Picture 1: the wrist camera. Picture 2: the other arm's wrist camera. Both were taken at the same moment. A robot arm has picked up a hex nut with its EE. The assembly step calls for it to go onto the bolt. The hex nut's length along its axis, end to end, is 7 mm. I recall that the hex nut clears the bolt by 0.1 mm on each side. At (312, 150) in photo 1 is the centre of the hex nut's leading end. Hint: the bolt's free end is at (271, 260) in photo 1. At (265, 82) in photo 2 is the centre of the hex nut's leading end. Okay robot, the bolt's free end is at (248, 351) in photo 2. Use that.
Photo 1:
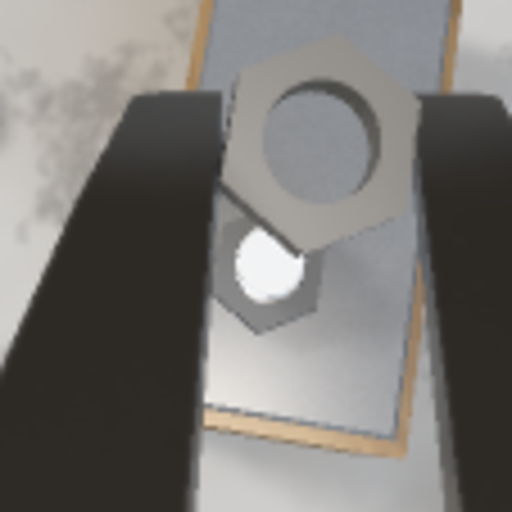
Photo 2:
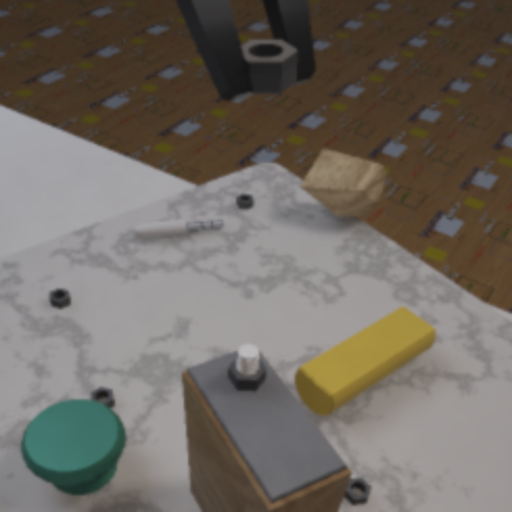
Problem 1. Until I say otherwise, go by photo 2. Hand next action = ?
Swing the hex nut's top 4° right, pivoting on its lower end. Then slide it straight on.
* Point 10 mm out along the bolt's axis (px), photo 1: (274, 252)
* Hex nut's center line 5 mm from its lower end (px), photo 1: (319, 143)
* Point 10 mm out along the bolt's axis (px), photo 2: (249, 330)
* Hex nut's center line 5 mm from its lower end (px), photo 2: (265, 59)
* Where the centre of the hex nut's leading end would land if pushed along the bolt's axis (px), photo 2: (248, 351)
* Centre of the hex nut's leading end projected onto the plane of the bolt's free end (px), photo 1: (270, 259)
